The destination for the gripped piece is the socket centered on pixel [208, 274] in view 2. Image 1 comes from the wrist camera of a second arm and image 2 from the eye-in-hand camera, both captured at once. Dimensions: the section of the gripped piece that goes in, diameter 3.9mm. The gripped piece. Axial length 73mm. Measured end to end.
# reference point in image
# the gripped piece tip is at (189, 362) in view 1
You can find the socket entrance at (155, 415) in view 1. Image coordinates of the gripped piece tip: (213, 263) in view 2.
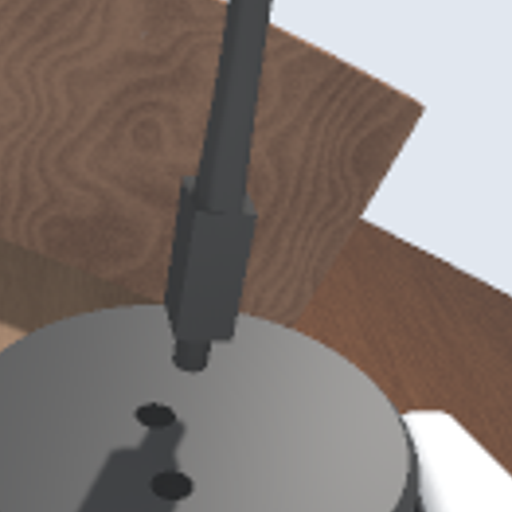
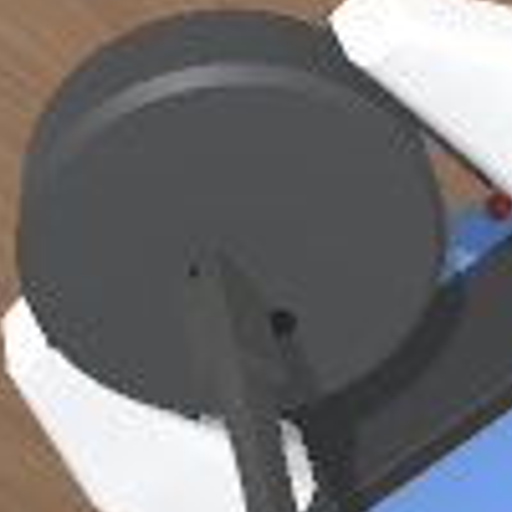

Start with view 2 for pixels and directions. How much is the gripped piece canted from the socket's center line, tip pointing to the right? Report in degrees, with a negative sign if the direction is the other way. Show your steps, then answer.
Tip at (213, 263)
30 mm back along its center line: (256, 441)
If it were straight, that would be at (231, 442)
The difference has a component of 25.1 px to the right
At about 10.16 px/mm, that's 25.1 / 10.16 = 2.5 mm
Its tail end leans asin(2.5 / 30) = 5° that way, so its tip points to the left
So: -5

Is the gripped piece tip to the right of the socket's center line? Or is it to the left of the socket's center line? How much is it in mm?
Right, 0.7 mm

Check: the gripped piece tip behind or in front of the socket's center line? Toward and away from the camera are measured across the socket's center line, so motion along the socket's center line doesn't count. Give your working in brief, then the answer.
View 2: tip at (213, 263), socket at (208, 274)
View 1: tip at (189, 362), socket at (155, 415)
Let g be the gap along the axis, d the offset away from view 2's camera, and s the offset to the right in view 2
s ≈ 0.7 mm
In view 2 it looks -1.2 mm out along the axis: 0.59 g + 0.81 d = -1.2
In view 1 it looks 6.1 mm out along the axis: 0.8 g - 0.51 d - 0.32 s = 6.1
Solving: g = 4.8 mm, d = -4.9 mm
So: In front

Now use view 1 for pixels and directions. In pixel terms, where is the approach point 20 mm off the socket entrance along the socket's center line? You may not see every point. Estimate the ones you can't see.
(167, 251)

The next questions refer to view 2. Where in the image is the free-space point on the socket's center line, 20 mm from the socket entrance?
(218, 383)

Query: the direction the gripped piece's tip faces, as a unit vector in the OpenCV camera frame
[-0.08, -0.74, 0.67]

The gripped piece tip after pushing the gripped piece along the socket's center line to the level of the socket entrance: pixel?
(211, 240)

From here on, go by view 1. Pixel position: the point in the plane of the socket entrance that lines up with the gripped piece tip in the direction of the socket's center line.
(186, 397)
